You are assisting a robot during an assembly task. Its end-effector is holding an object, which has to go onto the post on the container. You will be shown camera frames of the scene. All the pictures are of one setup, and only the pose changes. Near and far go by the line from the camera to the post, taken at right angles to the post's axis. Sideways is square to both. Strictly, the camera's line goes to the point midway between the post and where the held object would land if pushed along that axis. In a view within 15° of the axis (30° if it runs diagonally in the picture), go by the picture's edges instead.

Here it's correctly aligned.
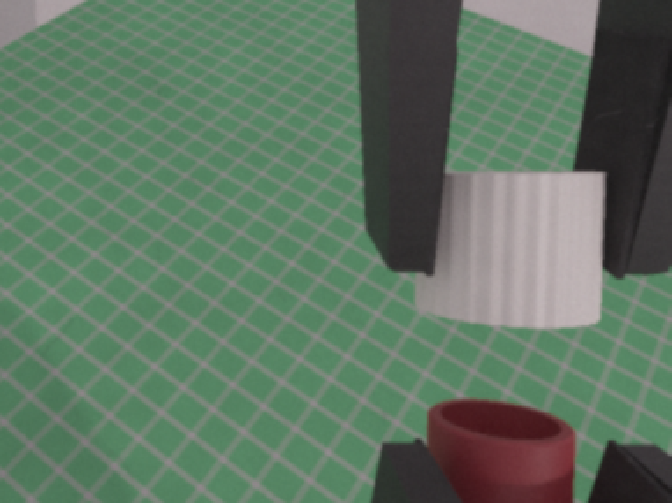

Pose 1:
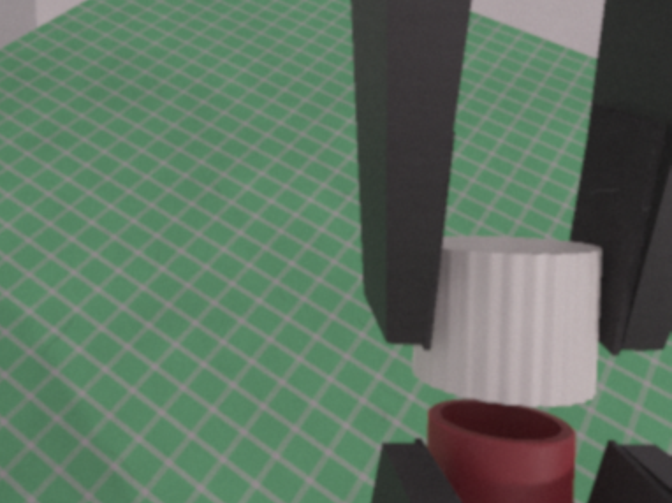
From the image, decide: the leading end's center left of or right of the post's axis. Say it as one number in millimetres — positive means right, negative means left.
0
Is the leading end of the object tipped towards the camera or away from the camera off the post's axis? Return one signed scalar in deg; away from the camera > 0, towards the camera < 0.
0
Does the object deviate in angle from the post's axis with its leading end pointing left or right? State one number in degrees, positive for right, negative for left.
0
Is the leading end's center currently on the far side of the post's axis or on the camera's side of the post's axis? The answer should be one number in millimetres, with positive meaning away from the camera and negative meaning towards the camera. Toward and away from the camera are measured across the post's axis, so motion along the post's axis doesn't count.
0
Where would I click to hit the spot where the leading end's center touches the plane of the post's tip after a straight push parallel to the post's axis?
(497, 419)

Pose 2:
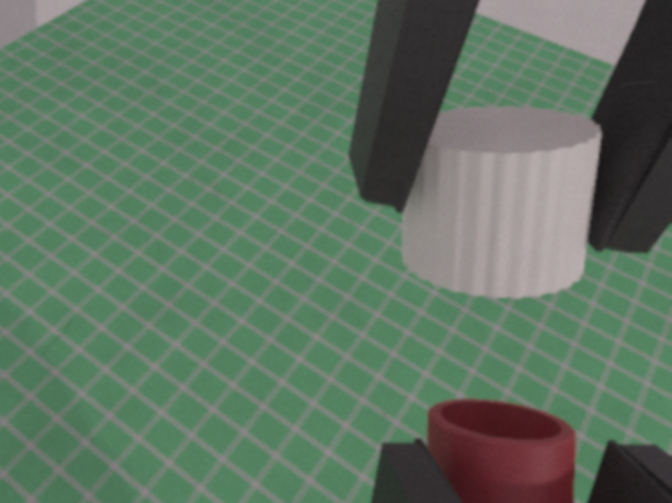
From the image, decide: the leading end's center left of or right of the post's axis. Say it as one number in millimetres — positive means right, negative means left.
-2
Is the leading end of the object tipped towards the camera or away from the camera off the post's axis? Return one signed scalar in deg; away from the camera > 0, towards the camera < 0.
18
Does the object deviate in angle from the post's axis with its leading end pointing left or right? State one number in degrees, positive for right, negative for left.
-2
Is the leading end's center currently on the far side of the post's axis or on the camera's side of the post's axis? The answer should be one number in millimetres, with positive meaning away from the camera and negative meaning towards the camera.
0
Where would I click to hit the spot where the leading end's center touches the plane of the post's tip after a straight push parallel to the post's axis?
(483, 416)

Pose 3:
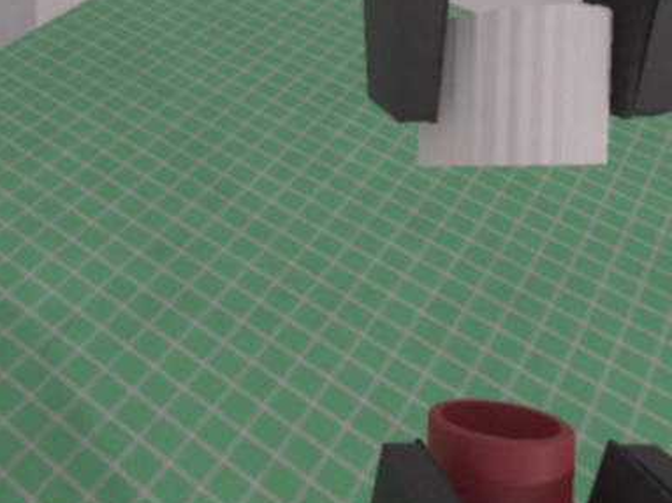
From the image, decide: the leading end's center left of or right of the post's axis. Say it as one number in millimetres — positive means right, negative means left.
0
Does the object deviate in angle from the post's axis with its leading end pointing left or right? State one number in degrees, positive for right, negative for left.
0
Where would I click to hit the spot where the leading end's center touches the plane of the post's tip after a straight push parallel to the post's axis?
(499, 419)

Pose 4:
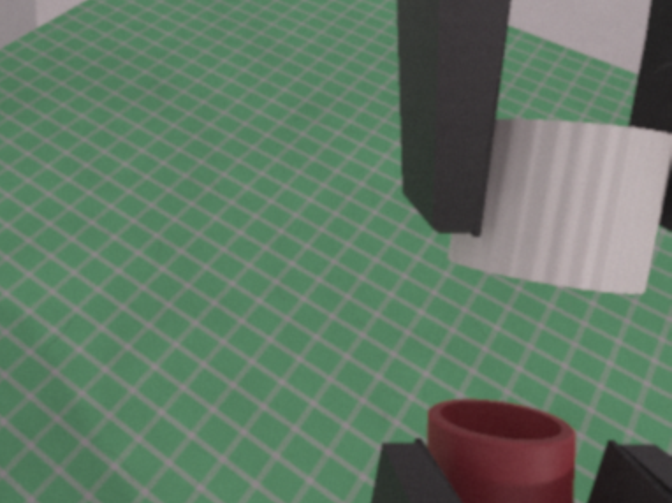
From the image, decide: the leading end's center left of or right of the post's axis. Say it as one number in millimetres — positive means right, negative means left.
5
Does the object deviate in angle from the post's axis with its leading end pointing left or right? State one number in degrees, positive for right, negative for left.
-7
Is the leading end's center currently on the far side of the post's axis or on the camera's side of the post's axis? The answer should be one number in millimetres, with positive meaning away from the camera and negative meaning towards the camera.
-3
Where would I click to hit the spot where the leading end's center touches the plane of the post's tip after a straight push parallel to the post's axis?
(534, 431)

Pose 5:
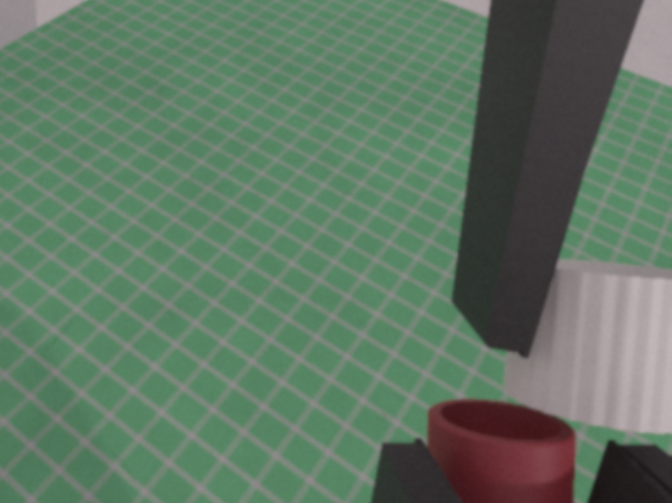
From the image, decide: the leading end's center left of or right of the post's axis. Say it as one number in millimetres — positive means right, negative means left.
12
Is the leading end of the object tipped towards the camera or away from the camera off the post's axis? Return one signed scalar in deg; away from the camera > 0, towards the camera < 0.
-3
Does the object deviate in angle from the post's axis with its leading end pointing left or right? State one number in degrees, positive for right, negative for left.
-3
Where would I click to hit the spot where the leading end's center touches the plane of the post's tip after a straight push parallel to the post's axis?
(594, 421)

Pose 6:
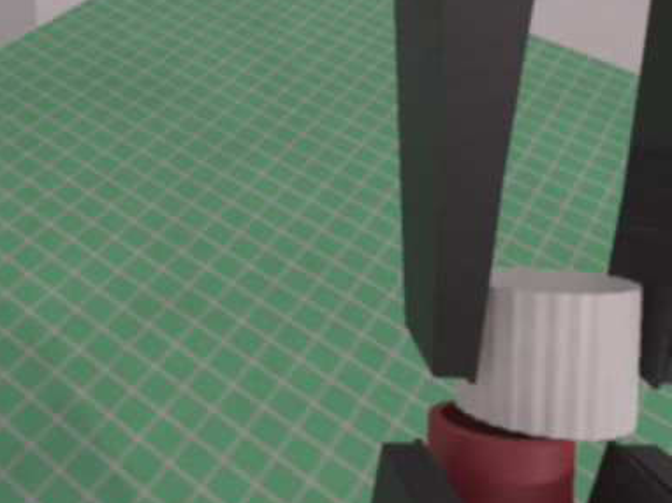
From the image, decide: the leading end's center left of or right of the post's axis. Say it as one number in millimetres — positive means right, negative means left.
6
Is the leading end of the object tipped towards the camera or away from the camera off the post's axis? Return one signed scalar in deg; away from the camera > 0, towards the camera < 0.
1
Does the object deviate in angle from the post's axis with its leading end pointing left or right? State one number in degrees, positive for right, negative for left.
0
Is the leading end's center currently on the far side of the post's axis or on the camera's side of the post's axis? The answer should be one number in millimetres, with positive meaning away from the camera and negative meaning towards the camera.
7
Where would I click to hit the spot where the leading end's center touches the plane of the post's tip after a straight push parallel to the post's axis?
(539, 411)

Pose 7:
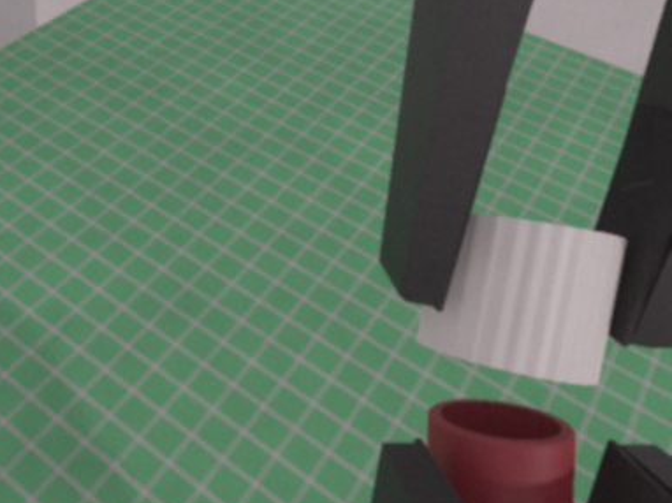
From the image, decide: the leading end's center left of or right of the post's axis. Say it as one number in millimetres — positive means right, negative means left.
0
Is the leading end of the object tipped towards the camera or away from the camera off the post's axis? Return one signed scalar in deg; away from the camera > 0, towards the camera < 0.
-8
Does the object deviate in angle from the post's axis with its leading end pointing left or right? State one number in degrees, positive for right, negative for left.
-8
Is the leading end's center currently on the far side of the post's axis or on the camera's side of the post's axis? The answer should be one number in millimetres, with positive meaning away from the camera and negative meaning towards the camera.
0
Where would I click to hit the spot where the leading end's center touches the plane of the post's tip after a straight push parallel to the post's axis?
(500, 419)
